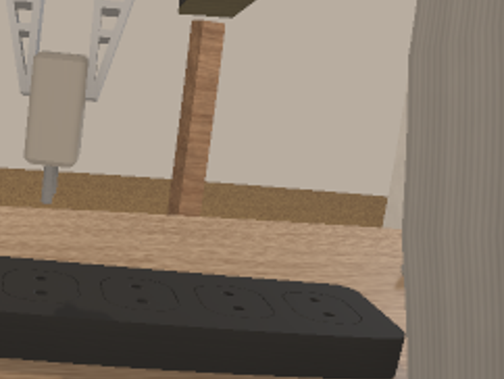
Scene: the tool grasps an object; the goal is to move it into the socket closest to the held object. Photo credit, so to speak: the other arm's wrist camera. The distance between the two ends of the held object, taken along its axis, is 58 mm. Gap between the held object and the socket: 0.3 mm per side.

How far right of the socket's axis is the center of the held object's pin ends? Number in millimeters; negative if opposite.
-0.3

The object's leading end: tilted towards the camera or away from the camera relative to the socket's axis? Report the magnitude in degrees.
0°

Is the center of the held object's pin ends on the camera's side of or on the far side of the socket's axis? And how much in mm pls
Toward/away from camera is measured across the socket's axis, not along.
Hard to tell from this view: somewhere between 10.0 mm to the camera's side and 2.0 mm to the far side. I'd look again from closer, or from another side.

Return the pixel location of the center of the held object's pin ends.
(48, 198)

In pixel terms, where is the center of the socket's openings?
(40, 285)

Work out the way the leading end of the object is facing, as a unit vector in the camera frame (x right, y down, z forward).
[-0.11, 0.96, 0.25]

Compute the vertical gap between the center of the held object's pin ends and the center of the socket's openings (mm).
39.0 mm

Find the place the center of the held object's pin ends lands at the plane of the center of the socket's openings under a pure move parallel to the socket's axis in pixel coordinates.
(39, 290)

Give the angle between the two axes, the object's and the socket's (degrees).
0°
